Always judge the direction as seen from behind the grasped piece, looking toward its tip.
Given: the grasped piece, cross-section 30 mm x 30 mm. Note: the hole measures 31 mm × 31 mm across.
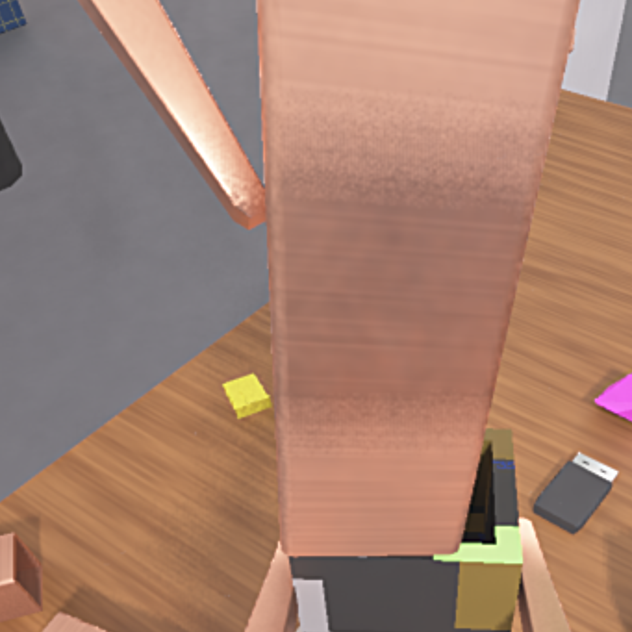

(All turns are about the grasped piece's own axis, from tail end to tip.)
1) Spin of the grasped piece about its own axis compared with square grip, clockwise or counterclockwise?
clockwise
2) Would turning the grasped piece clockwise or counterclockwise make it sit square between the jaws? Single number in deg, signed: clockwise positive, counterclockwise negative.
-25
